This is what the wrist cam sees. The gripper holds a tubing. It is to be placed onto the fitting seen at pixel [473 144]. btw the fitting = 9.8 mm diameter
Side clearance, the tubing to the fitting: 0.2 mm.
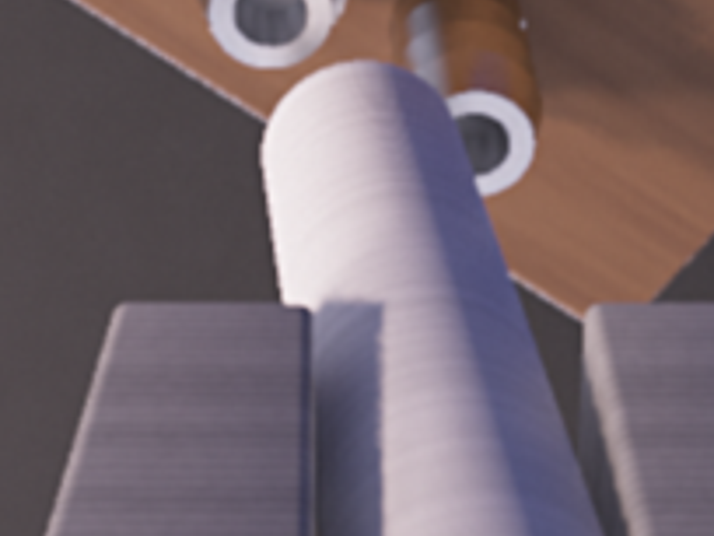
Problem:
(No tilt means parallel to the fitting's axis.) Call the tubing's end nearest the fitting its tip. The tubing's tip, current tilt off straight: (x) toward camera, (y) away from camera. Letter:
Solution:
y
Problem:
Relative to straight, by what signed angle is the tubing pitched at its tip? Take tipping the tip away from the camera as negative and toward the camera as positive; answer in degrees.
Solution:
-4°
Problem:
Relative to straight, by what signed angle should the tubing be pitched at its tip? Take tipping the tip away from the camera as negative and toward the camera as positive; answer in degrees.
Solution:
+4°
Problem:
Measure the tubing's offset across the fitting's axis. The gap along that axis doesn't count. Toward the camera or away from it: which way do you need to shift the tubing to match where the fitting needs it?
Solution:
Away
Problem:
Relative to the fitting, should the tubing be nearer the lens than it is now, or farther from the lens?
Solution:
Farther
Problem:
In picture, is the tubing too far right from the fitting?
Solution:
No
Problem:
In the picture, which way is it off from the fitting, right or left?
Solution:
left
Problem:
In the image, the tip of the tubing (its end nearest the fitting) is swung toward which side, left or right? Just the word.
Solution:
left
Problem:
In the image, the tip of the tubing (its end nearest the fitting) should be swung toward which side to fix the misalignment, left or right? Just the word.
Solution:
right
